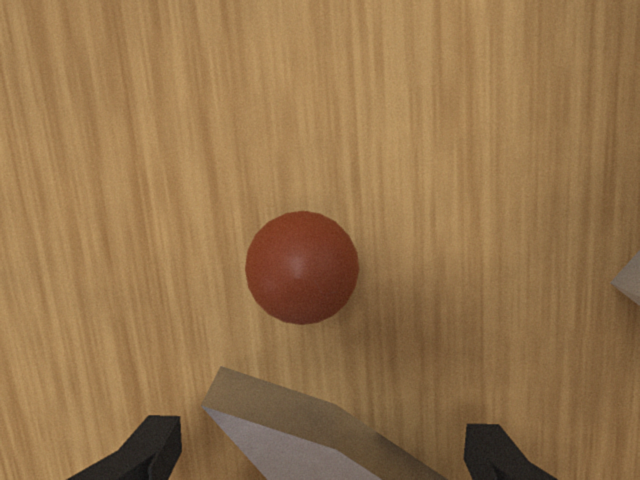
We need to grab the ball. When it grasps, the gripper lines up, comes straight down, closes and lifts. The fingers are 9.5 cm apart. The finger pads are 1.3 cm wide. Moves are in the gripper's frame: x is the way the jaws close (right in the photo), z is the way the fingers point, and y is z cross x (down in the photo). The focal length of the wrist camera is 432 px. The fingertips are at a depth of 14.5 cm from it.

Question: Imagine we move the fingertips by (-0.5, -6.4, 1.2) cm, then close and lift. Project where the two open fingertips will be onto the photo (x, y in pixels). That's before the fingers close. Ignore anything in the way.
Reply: (169, 239) and (454, 245)

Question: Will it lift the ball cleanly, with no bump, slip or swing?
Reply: Yes.

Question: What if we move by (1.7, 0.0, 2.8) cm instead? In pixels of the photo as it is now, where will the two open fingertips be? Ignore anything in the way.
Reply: (245, 390) and (484, 396)

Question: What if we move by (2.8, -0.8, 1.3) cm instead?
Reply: (268, 392) and (531, 398)
